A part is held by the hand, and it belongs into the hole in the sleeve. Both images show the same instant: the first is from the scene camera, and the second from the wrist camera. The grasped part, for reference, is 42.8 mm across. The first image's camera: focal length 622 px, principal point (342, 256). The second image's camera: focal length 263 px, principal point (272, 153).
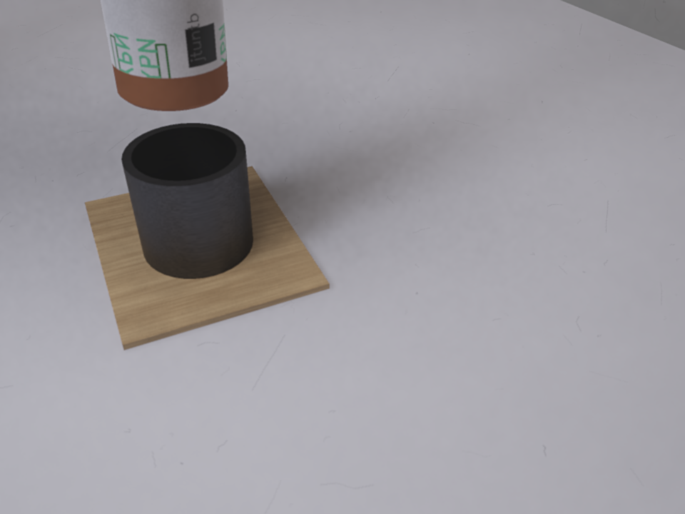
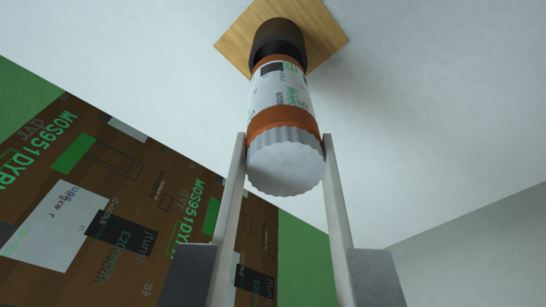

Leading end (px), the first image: (174, 90)
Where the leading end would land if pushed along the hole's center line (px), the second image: (278, 64)
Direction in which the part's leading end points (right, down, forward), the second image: [-0.03, -0.67, 0.74]
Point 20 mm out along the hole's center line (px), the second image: (277, 75)
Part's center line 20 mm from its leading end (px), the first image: (168, 39)
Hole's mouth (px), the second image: (278, 65)
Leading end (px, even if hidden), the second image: (277, 79)
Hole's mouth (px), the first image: (184, 152)
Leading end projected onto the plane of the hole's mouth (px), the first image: (184, 152)
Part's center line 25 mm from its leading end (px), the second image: (278, 95)
